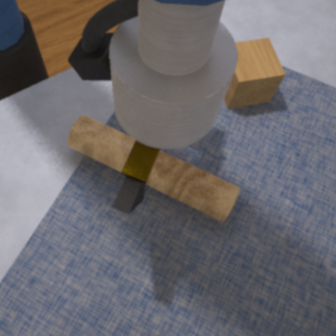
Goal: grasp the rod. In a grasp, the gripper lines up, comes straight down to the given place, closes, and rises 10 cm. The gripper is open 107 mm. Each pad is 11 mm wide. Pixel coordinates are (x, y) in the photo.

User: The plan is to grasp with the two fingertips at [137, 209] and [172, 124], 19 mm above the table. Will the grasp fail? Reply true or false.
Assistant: false
